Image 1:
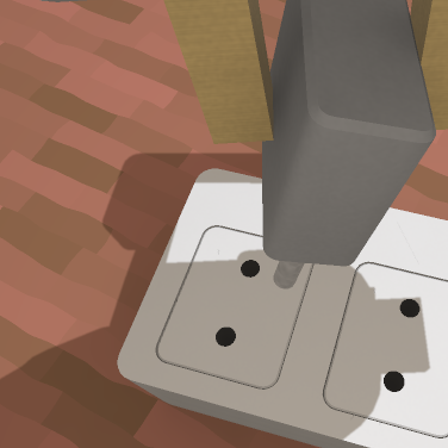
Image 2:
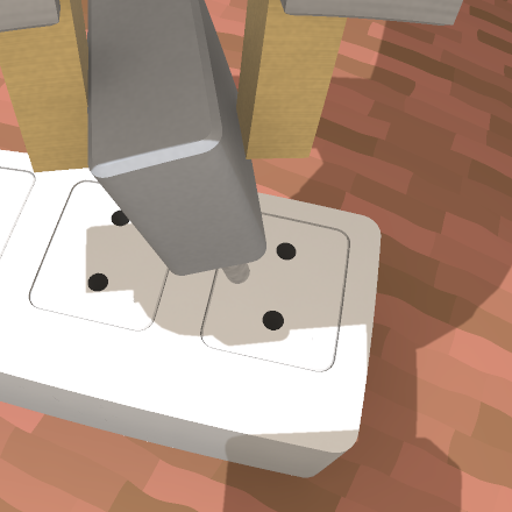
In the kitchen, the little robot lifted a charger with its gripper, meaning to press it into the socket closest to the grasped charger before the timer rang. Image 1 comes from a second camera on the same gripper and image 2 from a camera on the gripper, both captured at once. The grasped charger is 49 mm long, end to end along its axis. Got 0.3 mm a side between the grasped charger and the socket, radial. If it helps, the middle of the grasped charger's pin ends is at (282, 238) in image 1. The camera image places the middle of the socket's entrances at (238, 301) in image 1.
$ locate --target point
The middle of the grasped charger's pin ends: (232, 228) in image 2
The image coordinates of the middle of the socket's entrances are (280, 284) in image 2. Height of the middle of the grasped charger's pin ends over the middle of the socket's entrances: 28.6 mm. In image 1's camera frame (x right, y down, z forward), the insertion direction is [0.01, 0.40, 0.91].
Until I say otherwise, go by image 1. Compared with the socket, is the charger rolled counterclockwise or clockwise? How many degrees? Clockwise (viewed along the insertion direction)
18° counterclockwise
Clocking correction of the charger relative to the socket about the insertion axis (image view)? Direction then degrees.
CW 18 deg
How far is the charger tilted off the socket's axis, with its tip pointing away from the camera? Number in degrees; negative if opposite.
0
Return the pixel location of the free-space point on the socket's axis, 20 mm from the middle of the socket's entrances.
(223, 268)
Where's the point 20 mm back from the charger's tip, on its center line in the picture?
(306, 176)
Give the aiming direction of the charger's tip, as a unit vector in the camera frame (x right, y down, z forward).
[-0.27, 0.47, 0.84]
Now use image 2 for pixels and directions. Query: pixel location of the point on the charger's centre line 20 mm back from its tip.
(205, 172)
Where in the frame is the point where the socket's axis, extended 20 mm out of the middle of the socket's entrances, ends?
(293, 239)
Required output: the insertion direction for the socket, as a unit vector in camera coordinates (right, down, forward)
[0.06, 0.42, 0.90]
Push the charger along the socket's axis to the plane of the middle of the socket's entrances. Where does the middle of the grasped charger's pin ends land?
(224, 296)
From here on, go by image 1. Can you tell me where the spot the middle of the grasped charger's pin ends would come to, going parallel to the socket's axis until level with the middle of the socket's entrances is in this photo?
(291, 291)
